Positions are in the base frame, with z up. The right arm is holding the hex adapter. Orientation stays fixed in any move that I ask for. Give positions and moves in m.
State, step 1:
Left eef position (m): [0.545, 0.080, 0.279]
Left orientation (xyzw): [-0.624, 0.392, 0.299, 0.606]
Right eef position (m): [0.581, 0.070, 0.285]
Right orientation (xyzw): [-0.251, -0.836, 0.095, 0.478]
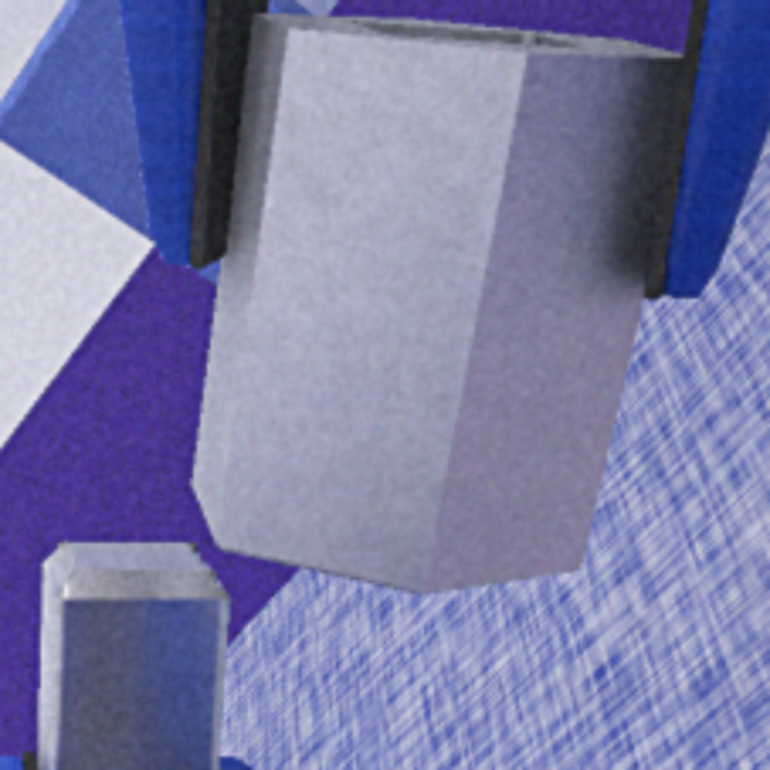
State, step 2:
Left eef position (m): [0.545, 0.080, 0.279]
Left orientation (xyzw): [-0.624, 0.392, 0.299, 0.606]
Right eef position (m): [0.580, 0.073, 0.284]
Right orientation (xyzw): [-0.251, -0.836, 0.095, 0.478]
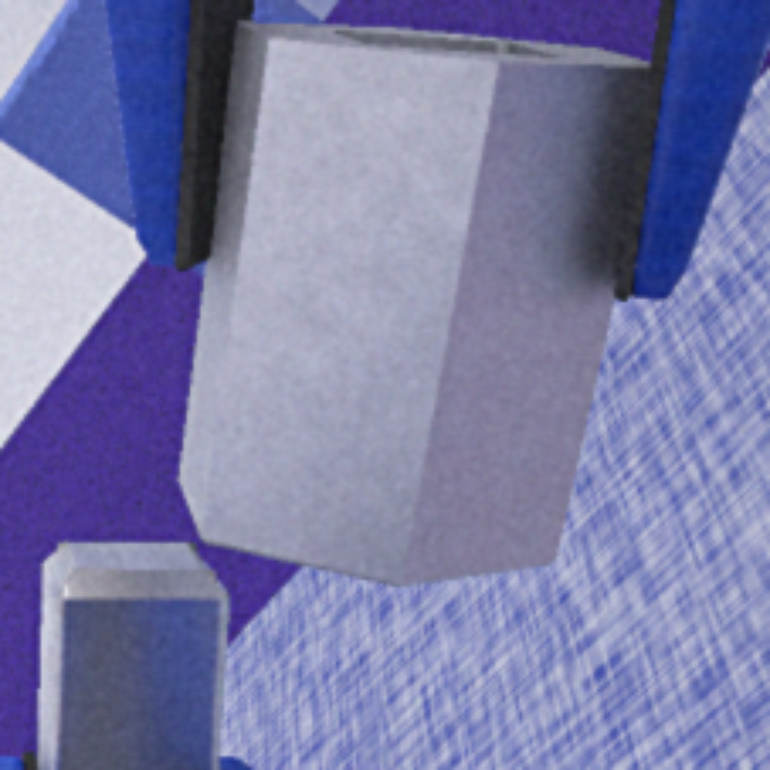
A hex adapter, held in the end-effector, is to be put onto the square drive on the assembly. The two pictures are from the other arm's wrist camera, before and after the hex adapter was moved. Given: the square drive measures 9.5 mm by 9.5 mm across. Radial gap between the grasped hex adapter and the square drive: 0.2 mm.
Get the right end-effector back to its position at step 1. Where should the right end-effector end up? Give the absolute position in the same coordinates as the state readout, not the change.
[0.581, 0.070, 0.285]
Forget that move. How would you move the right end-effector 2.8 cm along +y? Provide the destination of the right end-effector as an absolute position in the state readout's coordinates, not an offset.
[0.580, 0.101, 0.284]
